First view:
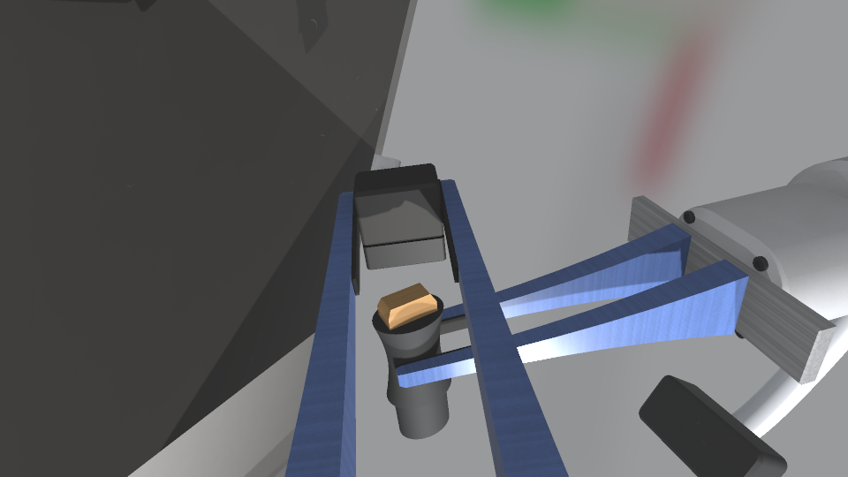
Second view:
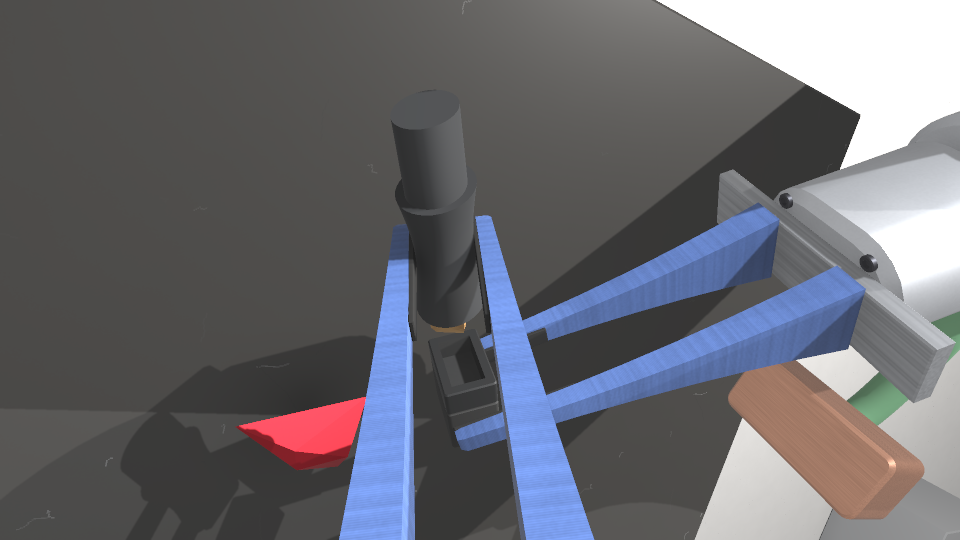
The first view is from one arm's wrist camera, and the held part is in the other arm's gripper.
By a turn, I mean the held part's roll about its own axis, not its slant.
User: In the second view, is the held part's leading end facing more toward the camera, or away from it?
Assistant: away

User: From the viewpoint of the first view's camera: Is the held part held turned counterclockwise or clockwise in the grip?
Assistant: counterclockwise
